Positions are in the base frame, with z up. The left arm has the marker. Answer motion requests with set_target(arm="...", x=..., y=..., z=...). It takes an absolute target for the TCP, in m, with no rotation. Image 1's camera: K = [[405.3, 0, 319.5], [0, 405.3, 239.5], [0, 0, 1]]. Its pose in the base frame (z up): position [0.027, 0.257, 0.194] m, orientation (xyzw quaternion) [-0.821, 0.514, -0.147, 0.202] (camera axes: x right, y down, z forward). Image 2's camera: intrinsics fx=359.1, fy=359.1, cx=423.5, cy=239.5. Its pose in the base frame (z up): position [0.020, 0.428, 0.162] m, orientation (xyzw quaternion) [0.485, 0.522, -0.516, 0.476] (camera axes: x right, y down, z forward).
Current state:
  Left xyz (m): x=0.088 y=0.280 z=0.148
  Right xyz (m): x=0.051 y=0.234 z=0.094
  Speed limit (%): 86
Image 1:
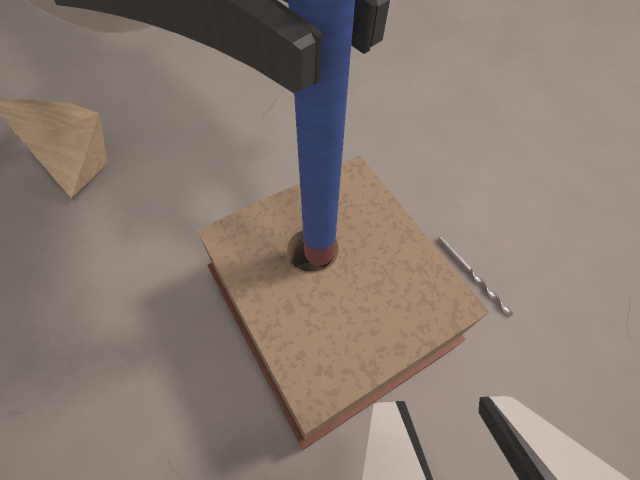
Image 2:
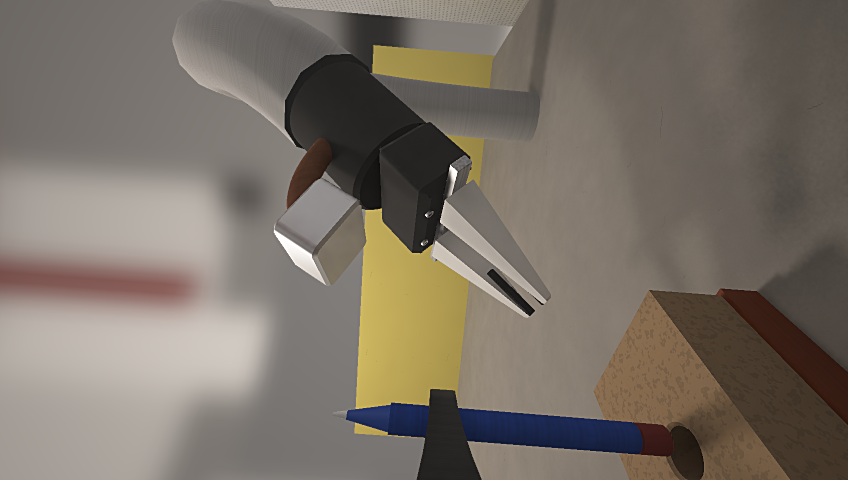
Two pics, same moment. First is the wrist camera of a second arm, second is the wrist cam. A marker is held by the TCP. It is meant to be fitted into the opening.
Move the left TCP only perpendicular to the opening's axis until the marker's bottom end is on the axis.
set_target(arm="left", x=0.090, y=0.285, z=0.148)
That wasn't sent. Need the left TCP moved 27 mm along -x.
set_target(arm="left", x=0.061, y=0.280, z=0.148)
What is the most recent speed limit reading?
86%
